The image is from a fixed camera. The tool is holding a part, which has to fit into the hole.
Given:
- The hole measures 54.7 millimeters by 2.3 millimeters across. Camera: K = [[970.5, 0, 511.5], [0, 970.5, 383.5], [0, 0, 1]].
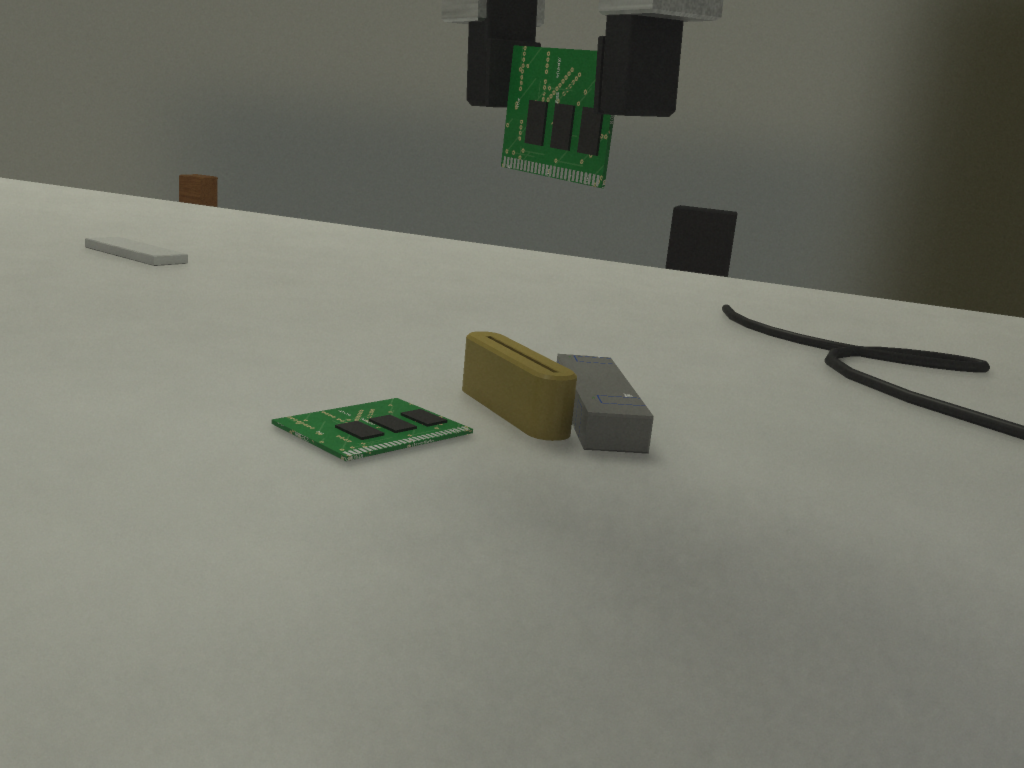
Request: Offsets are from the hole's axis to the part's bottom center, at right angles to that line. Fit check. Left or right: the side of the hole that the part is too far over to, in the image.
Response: Right
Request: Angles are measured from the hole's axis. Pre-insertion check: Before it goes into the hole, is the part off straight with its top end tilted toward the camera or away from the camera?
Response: Its top end is tilted 2° toward the camera.
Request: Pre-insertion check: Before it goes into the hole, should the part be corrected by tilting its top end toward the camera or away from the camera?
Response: Its top end should be tilted 2° away from the camera.
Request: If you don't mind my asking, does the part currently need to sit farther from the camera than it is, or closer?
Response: farther
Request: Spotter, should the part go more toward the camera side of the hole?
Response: No
